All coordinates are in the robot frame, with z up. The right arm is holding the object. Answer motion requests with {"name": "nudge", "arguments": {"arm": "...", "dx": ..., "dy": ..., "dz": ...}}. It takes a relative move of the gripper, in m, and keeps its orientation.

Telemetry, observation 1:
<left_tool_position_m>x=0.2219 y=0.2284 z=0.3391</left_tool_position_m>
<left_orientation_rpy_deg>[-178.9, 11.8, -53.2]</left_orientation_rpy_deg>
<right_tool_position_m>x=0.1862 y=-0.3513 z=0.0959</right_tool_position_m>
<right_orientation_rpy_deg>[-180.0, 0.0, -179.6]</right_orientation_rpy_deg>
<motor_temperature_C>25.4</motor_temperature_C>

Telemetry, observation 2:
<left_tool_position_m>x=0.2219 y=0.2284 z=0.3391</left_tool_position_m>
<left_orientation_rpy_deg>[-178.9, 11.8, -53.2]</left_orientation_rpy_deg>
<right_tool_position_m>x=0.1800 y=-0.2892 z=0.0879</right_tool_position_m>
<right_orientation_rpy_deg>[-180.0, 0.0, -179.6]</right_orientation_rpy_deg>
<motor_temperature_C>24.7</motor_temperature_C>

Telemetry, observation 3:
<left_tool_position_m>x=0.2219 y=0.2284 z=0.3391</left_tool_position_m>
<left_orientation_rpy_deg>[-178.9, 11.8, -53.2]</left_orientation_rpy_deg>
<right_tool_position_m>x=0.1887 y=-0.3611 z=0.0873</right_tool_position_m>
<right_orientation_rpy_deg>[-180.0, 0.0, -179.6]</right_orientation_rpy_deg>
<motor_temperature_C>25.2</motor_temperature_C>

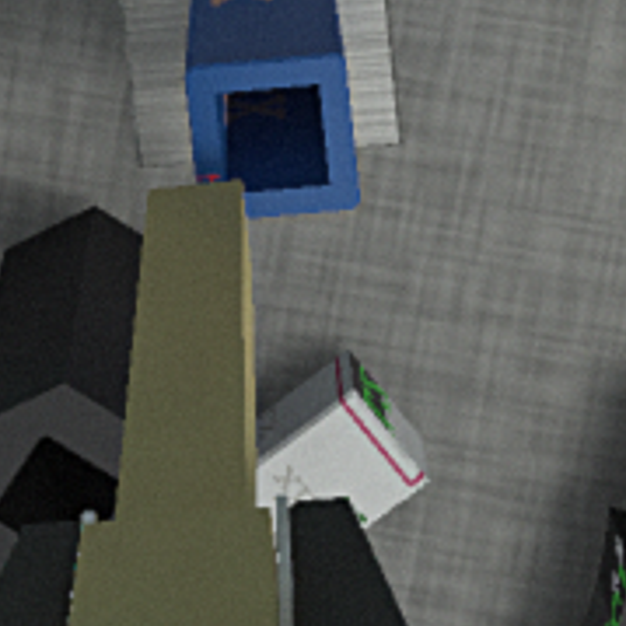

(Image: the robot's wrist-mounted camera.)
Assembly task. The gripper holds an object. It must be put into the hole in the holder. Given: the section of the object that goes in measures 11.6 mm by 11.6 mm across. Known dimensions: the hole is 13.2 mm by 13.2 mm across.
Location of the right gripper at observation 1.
x=0.1862 y=-0.3513 z=0.0959

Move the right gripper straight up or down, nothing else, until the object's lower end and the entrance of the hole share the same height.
{"name": "nudge", "arguments": {"arm": "right", "dx": 0.0000, "dy": 0.0000, "dz": -0.0033}}

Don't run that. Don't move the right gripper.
{"name": "nudge", "arguments": {"arm": "right", "dx": 0.0000, "dy": 0.0000, "dz": 0.0000}}
